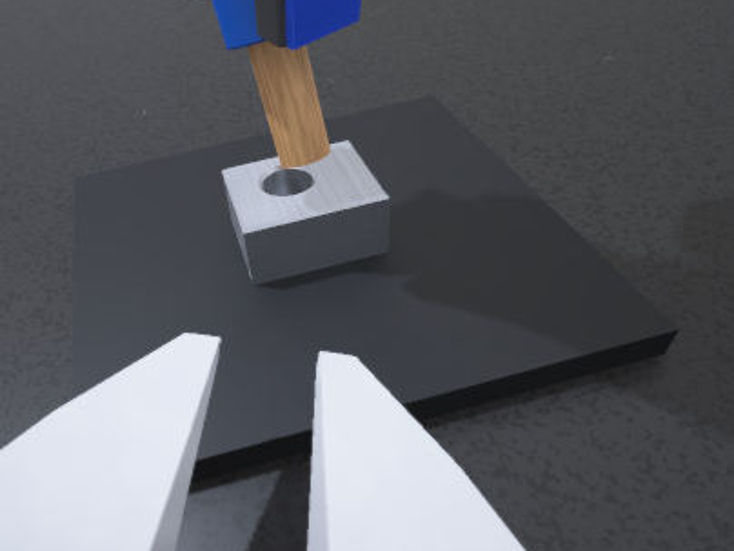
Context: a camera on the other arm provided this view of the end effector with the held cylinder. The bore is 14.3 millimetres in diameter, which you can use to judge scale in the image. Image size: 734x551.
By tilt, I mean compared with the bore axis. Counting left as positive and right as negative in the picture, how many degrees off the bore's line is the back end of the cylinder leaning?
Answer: 10°

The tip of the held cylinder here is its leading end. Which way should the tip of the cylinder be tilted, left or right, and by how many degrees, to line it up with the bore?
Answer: Left, 10 degrees

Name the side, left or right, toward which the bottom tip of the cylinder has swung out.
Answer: right

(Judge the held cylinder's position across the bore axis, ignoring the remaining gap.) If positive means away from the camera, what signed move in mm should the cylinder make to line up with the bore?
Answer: +10 mm

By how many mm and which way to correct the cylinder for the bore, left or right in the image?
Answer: 5 mm left

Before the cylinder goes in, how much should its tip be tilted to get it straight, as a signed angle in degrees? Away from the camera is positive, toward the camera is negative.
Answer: +14°

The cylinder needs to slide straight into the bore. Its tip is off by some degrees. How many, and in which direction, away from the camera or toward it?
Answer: 14 degrees, toward the camera.
